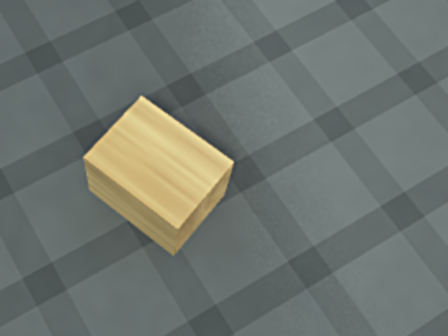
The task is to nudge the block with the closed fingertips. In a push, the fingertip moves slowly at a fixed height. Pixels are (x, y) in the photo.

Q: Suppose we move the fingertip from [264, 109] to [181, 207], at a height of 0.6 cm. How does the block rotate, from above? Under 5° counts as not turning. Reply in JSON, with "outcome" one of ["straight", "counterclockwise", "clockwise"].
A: {"outcome": "clockwise"}
